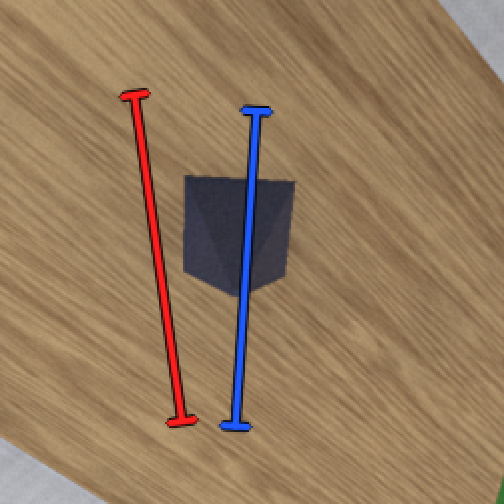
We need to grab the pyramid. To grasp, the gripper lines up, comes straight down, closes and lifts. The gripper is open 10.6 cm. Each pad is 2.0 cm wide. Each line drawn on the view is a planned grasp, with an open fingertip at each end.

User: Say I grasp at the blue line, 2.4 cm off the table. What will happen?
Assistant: It's held firmly, and lifts cleanly.
